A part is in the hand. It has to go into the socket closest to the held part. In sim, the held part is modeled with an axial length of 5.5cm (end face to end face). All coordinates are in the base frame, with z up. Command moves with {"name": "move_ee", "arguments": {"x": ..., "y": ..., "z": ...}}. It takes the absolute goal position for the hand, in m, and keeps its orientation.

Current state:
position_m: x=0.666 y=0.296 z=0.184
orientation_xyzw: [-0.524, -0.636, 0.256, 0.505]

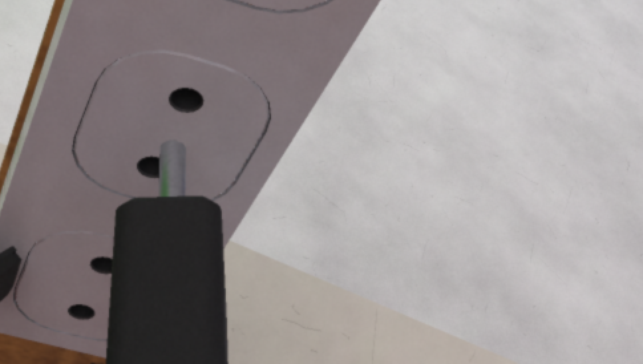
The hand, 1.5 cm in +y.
{"name": "move_ee", "arguments": {"x": 0.666, "y": 0.311, "z": 0.184}}
